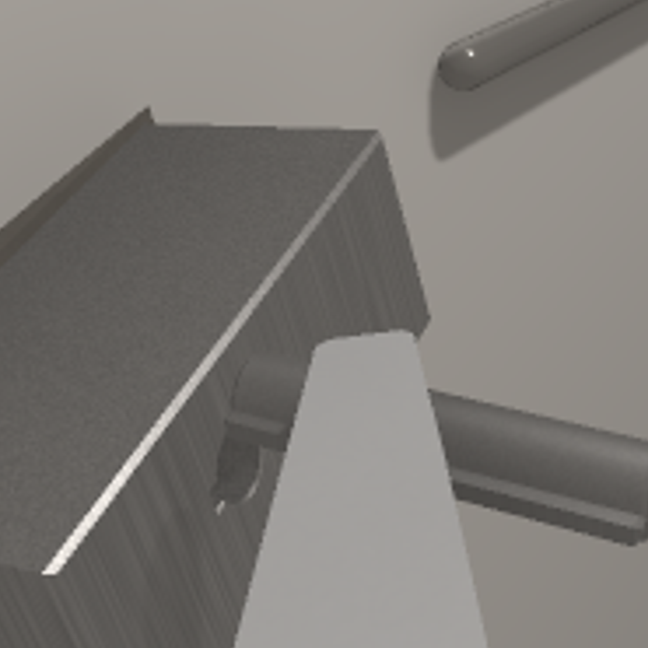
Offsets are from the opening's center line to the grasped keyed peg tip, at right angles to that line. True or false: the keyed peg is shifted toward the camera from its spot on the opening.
True
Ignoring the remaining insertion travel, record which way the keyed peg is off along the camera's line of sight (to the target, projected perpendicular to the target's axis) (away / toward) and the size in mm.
Toward, 12.5 mm
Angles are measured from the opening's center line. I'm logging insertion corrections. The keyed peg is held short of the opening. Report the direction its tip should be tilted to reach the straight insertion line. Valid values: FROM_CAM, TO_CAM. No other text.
FROM_CAM
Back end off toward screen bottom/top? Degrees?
Toward screen bottom, 6°
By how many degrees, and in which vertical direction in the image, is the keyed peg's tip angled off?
6° up
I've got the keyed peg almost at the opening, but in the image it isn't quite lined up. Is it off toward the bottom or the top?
top
